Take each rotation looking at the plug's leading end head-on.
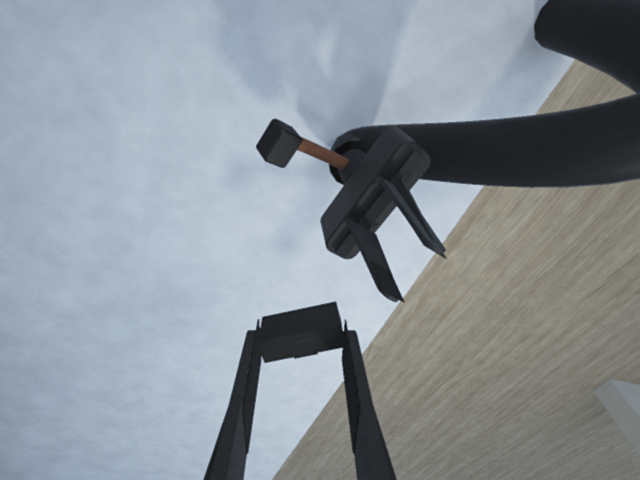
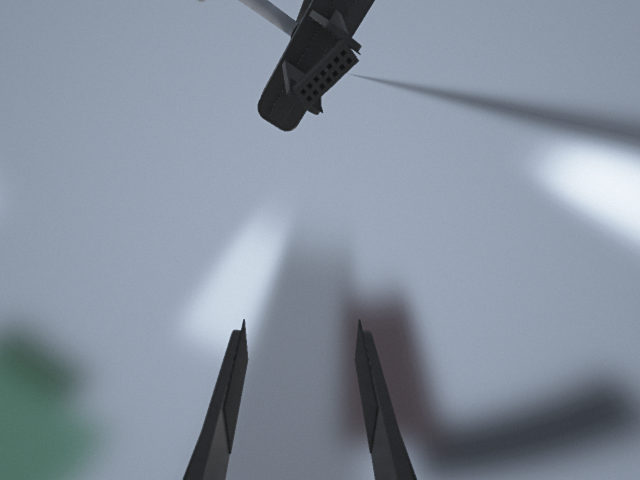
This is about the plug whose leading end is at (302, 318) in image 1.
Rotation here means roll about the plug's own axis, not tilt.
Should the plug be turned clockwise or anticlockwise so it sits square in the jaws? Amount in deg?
Anticlockwise, 15°
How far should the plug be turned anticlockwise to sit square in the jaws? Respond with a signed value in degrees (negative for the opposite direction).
15
